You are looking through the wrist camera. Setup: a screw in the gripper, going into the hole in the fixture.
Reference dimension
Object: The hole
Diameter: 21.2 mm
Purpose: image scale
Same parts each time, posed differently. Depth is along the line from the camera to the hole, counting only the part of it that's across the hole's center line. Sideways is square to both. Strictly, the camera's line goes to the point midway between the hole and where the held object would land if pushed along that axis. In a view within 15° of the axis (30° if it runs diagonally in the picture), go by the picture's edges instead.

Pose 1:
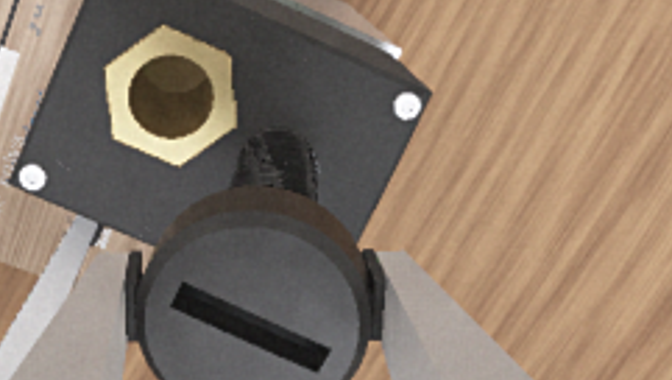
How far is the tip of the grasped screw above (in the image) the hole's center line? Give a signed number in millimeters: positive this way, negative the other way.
-16.5
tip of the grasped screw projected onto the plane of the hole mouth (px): (277, 162)

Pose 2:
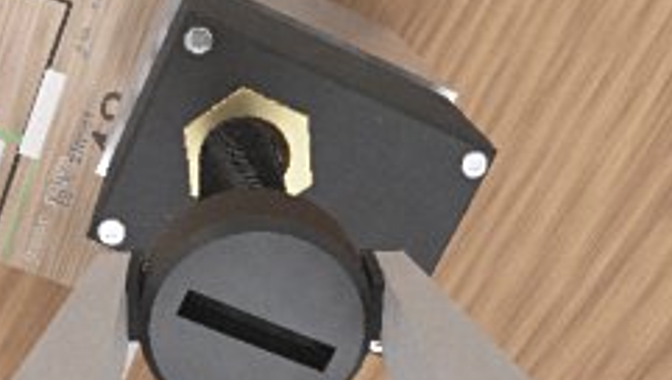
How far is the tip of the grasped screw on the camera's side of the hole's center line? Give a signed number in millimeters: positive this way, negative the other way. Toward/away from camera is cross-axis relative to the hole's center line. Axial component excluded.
+2.3
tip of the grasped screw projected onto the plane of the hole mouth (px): (237, 149)

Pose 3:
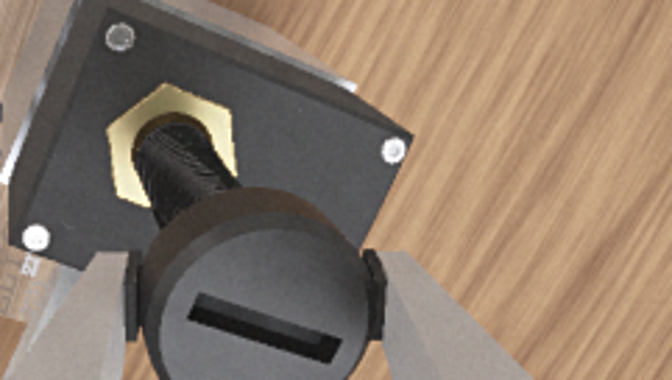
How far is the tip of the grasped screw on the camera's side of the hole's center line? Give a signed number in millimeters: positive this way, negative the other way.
-0.1
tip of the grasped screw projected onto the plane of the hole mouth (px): (171, 154)

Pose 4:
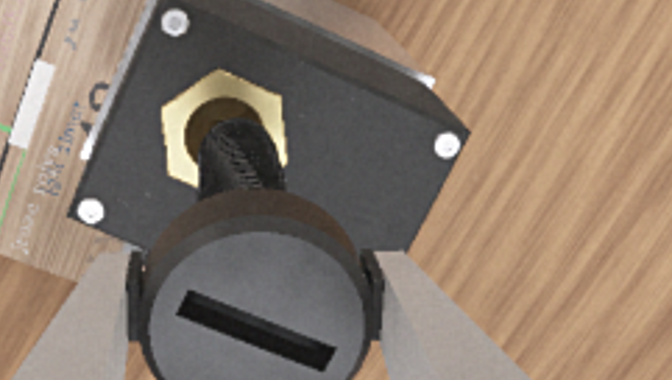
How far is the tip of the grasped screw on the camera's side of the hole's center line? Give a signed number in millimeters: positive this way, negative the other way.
-1.6
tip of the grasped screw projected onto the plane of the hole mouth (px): (236, 141)

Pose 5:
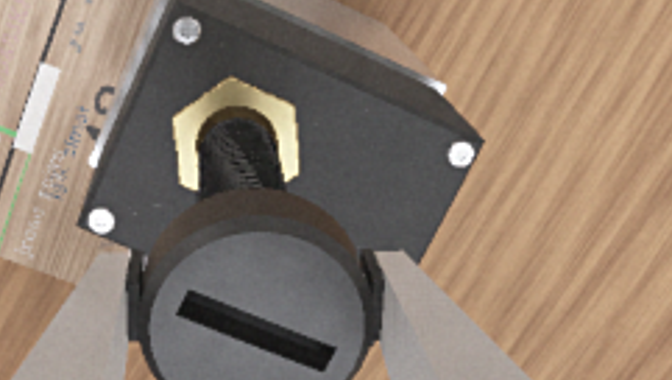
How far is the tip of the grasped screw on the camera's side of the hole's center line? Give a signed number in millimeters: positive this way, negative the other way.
0.0
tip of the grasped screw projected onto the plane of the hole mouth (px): (237, 145)

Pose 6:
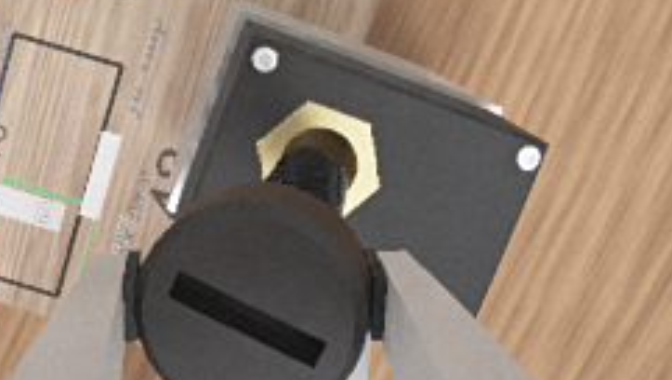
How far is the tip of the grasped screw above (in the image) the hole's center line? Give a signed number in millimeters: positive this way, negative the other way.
-0.4
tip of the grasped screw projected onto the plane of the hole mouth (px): (301, 167)

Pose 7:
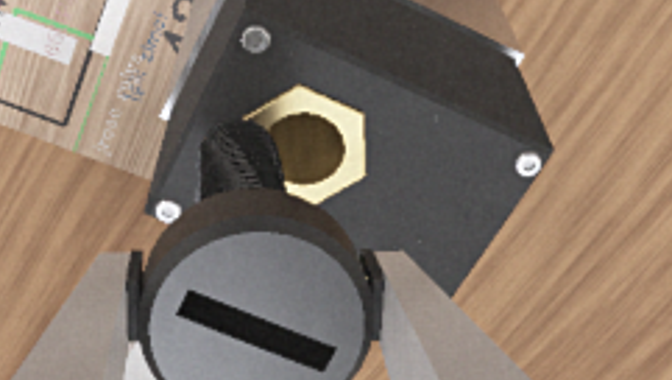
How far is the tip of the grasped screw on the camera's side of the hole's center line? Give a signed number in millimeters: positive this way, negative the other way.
+1.5
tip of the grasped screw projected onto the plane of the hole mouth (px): (240, 140)

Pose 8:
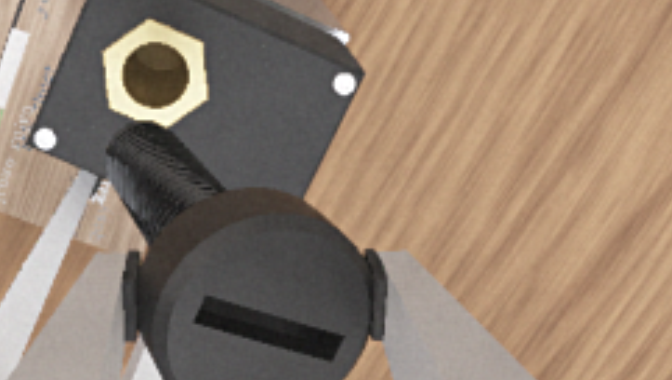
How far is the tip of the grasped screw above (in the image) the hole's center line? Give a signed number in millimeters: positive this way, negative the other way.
-5.2
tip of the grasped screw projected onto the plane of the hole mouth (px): (155, 92)
